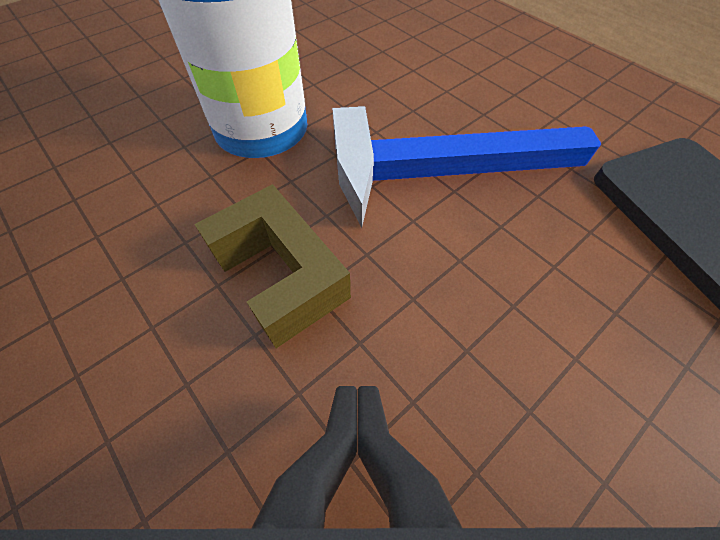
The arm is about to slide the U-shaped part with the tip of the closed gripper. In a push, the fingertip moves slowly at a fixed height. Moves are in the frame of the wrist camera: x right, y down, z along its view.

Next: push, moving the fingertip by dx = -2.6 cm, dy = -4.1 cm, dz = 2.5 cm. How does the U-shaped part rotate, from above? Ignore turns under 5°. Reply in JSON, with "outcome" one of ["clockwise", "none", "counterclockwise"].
{"outcome": "none"}

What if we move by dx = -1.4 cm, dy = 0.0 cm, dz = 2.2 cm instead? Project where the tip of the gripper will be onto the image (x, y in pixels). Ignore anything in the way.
(326, 381)

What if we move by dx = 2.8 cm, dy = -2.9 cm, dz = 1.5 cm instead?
(420, 319)

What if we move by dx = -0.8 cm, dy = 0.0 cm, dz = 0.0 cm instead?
(336, 397)
